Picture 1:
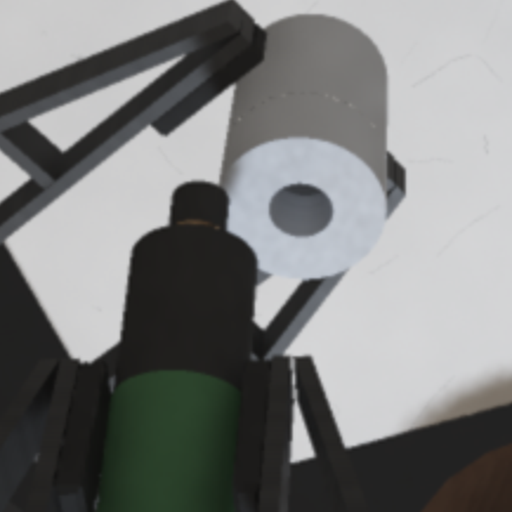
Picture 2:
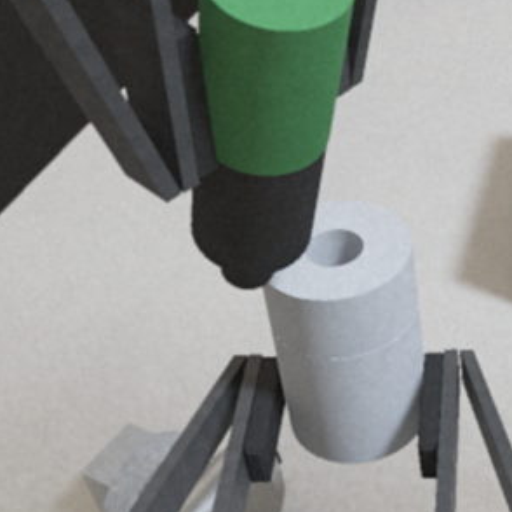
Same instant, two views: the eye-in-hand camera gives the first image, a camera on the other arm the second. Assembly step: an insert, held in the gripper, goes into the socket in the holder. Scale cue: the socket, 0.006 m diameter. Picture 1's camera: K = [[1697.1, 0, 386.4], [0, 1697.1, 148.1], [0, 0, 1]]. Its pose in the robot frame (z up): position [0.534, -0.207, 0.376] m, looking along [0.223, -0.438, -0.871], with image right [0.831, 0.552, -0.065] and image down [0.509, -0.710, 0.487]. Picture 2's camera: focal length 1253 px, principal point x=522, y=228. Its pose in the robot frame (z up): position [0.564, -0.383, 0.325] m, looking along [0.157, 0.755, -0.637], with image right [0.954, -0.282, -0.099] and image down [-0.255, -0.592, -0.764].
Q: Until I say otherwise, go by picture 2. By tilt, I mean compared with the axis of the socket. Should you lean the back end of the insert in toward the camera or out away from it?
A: away
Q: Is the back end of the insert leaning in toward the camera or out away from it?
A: toward
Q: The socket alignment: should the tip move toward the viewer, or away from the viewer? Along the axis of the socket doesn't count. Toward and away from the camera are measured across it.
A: Away
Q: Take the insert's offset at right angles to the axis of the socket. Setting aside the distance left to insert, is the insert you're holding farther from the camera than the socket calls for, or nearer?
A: Nearer
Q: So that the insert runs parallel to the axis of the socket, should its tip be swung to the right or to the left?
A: Right
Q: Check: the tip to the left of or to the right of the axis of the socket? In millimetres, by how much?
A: 8.7 mm left
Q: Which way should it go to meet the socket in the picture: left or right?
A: Right
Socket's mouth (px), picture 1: x=300, y=210
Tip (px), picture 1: x=200, y=197
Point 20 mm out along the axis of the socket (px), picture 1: x=288, y=348
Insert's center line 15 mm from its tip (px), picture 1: x=186, y=339
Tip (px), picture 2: x=247, y=269
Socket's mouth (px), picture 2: x=334, y=247
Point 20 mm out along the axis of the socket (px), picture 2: x=308, y=78
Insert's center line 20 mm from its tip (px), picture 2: x=262, y=133
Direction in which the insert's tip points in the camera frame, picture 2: [-0.23, 0.60, 0.77]
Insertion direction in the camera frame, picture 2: [0.02, 0.78, 0.63]
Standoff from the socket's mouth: 1.8 mm
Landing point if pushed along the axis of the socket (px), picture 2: x=250, y=282
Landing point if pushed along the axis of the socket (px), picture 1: x=202, y=186
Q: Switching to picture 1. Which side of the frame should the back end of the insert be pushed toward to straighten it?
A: Left
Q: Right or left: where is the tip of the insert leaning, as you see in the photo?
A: left
